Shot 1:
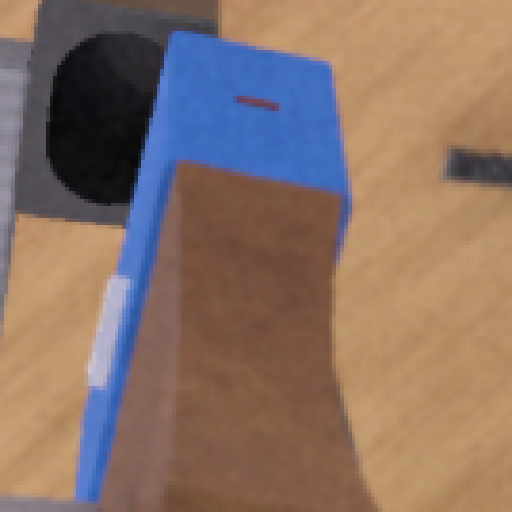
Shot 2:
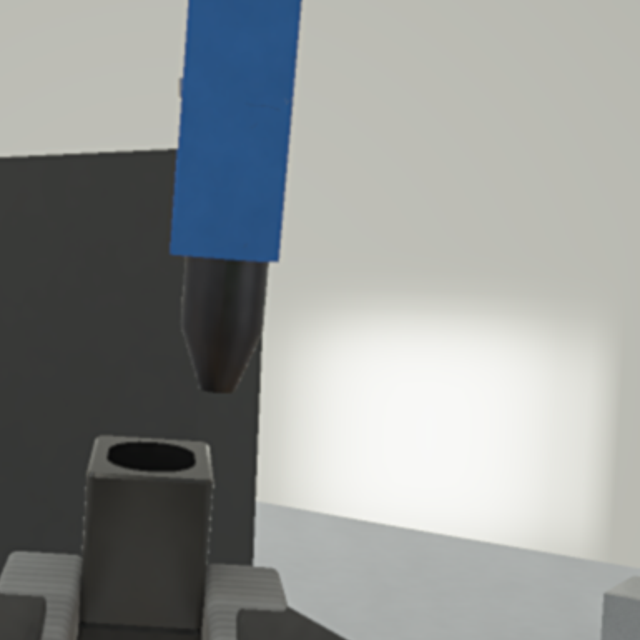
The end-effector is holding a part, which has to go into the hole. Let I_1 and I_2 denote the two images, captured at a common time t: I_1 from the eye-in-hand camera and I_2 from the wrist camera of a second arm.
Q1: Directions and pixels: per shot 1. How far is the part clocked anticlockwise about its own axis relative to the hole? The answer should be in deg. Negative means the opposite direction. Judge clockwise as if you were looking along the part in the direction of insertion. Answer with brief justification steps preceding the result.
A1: Across its tip, its midline runs from [178, 163] to [233, 175]
Matched to the hole, that would run from [178, 165] to [233, 172]
So it's rolled about 5° clockwise
Answer: -5
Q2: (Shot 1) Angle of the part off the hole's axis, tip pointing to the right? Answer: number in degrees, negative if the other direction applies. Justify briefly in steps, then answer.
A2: Tip at [206, 169]
50 mm back along its center line: [204, 478]
If it were straight, that would be at [200, 480]
The difference has a component of 4.1 px to the right
At about 18.76 px/mm, that's 4.1 / 18.76 = 0.2 mm
Its tail end leans asin(0.2 / 50) = 0° that way
Answer: 0
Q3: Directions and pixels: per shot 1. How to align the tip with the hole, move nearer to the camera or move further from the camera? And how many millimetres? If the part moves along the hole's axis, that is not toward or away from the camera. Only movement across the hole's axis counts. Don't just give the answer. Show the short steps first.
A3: Shot 1: tip at [206, 169], hole at [115, 119]
Shot 2: tip at [217, 388], hole at [151, 456]
Let g be the gap along the axis, d the offset away from shot 1's camera, and s the offset to the right in shot 1
s ≈ 6.8 mm
In shot 1 it looks 2.7 mm out along the axis: 0.32 g + 0.95 d - 0.05 s = 2.7
In shot 2 it looks 7.9 mm out along the axis: 0.97 g - 0.25 d + 0.02 s = 7.9
Solving: g = 8.1 mm, d = 0.5 mm
Answer: 0.5 mm nearer
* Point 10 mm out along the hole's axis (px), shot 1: [110, 164]
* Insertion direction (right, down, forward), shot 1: [-0.04, -0.28, 0.96]
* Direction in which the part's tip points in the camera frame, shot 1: [-0.05, -0.28, 0.96]
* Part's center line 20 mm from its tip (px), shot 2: [231, 206]
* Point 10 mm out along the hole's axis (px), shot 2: [157, 368]
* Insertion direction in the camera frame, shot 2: [-0.07, 0.98, 0.18]
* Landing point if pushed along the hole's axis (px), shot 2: [211, 460]
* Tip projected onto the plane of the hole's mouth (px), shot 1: [206, 132]
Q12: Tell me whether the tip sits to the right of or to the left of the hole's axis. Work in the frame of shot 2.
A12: Right
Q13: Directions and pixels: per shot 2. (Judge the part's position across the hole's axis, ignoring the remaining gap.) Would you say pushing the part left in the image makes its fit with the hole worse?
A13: No
